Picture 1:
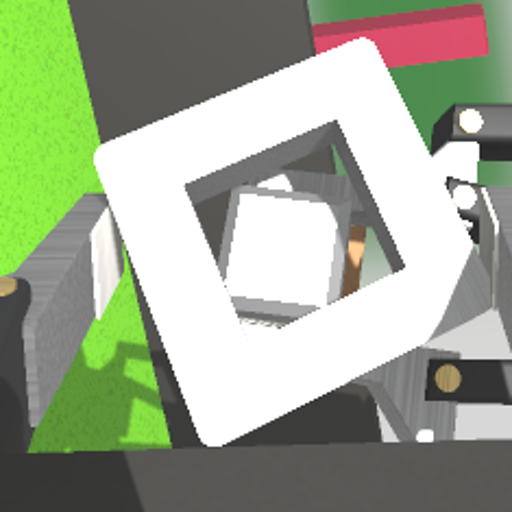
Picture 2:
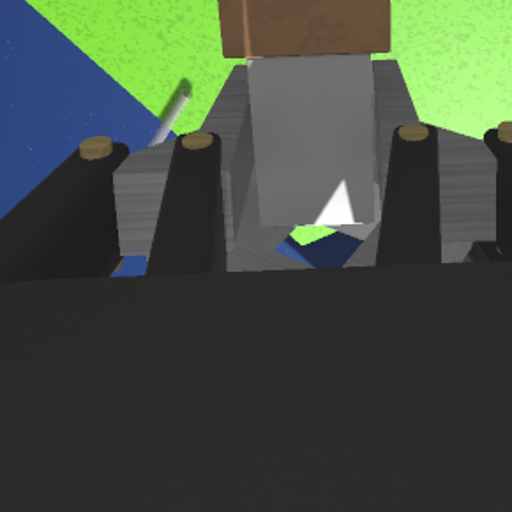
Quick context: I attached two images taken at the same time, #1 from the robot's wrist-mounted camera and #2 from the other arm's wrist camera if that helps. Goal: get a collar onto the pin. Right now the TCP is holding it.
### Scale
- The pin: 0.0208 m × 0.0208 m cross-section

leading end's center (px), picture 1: [294, 243]
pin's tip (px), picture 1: [282, 249]
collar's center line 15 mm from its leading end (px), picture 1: [294, 227]
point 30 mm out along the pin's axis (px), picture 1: [271, 209]
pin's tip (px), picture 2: [319, 195]
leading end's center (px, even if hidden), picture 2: [315, 210]
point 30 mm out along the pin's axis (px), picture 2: [325, 310]
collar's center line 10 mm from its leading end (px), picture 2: [318, 252]
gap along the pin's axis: 2 mm
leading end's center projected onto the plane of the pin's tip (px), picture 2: [314, 202]
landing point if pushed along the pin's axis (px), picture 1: [295, 245]
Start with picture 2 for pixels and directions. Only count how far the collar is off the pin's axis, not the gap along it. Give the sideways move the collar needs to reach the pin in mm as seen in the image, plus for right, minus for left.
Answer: +1 mm
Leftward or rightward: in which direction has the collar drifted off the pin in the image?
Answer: Leftward
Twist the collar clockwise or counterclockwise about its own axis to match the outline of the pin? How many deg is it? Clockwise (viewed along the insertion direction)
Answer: clockwise, 32°
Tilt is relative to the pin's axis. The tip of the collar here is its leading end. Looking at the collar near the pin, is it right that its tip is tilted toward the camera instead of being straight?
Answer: No
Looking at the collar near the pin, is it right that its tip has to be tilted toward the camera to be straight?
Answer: Yes
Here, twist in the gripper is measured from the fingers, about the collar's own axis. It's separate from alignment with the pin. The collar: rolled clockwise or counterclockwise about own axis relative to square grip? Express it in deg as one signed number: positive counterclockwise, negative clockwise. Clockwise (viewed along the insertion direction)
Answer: 24
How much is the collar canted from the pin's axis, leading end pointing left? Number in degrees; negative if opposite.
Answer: 1
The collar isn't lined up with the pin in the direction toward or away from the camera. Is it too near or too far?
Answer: Too near
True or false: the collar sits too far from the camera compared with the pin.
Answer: False
